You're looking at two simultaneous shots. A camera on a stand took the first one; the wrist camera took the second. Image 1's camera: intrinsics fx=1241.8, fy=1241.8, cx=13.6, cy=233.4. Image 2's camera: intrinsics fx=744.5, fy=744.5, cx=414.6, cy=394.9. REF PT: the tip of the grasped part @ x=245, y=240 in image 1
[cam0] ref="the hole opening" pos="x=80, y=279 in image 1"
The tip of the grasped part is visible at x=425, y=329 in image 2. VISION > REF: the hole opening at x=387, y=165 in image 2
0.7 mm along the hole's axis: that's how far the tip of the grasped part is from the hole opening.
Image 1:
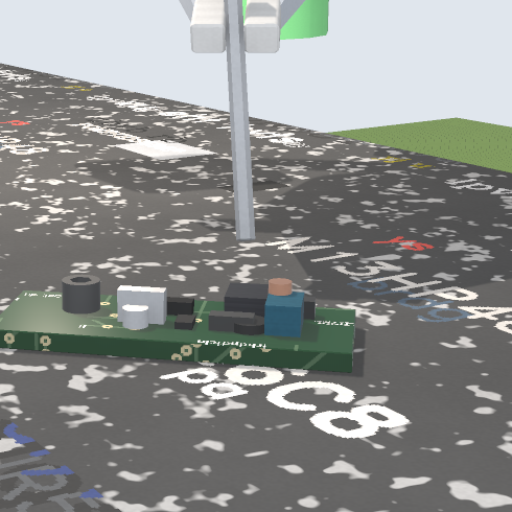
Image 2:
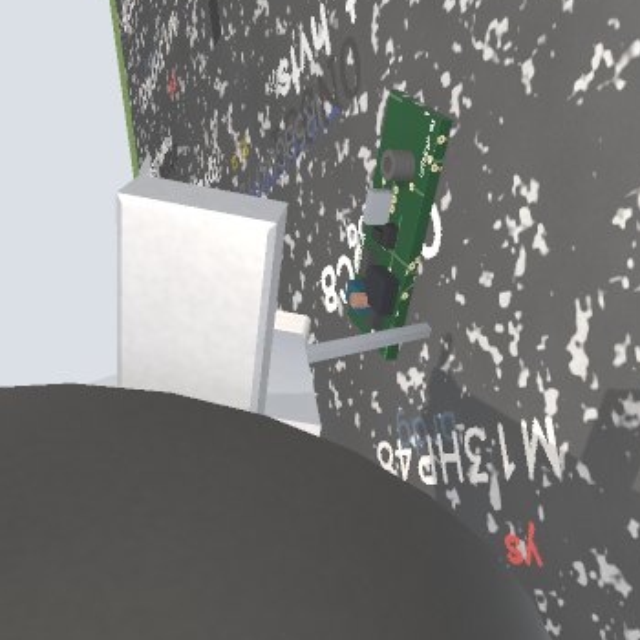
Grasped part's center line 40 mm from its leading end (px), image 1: x=235, y=51
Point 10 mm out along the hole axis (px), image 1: x=80, y=228
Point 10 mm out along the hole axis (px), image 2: x=350, y=162
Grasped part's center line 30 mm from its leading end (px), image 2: x=335, y=348
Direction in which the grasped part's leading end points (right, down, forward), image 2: [0.62, -0.19, 0.76]
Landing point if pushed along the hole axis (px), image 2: x=428, y=329
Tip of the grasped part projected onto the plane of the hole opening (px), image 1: x=245, y=243

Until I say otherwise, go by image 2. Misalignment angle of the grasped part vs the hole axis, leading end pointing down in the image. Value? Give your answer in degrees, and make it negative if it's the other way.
-2

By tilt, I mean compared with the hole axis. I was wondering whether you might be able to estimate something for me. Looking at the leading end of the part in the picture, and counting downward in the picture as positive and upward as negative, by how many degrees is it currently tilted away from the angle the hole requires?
-2°

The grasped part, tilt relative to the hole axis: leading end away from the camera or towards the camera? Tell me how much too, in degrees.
Away, 20°

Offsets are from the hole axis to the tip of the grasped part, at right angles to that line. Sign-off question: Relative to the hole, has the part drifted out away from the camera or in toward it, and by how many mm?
In toward the camera, 19 mm

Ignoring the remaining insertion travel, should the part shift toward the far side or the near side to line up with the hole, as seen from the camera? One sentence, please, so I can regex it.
It should shift toward the far side.

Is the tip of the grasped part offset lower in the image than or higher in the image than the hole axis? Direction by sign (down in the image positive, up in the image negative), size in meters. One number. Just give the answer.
0.038

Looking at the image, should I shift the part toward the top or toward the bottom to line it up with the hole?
Shift it toward the top of the image.

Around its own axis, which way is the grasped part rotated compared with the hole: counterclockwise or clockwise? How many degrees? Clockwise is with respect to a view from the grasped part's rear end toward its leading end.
Can't tell exactly from this view: somewhere between 16° clockwise and 20° counterclockwise. A closer look or another angle would help.
